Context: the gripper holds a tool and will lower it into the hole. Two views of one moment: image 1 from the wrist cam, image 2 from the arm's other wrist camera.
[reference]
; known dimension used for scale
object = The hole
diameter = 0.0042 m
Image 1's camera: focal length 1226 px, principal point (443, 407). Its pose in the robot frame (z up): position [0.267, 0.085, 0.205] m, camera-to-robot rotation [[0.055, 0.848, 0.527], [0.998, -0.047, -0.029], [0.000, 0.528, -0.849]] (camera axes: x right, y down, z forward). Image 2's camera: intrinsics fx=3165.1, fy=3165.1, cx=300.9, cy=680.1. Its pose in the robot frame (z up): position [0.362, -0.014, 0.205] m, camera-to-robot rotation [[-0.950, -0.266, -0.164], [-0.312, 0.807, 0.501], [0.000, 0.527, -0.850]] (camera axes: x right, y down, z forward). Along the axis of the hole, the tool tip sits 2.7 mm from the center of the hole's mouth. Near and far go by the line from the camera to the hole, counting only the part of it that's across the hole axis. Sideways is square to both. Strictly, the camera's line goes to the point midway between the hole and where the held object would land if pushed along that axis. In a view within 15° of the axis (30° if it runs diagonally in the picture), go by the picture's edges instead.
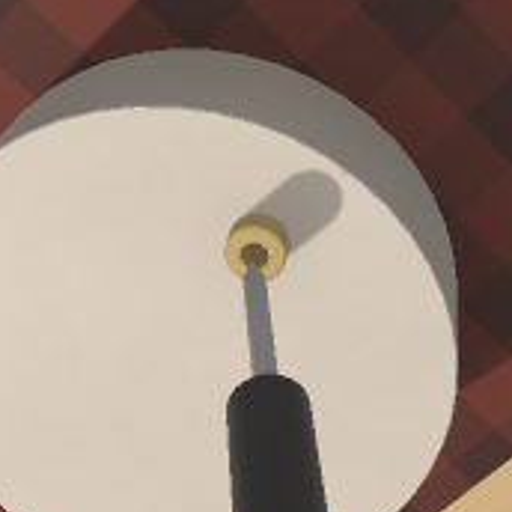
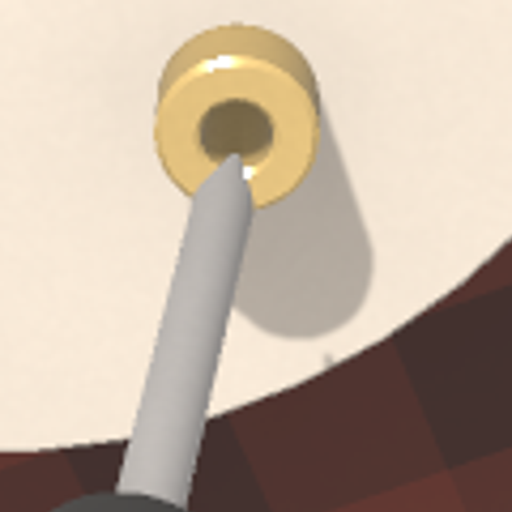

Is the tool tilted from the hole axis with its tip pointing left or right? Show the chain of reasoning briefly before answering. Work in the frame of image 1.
Tip at (252, 264)
50 mm back along its center line: (274, 464)
If it were straight, that would be at (194, 450)
The difference has a component of 80.5 px right
At about 8.72 px/mm, that's 80.5 / 8.72 = 9.2 mm
Its rear end leans asin(9.2 / 50) = 11° that way, so its tip points left
Final answer: left
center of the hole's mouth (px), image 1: (254, 256)
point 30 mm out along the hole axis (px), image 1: (224, 353)
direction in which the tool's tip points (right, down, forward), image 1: [-0.18, -0.56, 0.81]
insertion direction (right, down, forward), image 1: [0.00, -0.53, 0.85]
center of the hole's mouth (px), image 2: (236, 138)
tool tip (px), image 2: (235, 156)
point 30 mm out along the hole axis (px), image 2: (225, 371)
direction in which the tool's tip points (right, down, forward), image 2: [0.11, -0.64, 0.76]
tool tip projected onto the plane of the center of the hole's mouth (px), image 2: (236, 138)
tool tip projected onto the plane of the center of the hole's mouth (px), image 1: (254, 256)
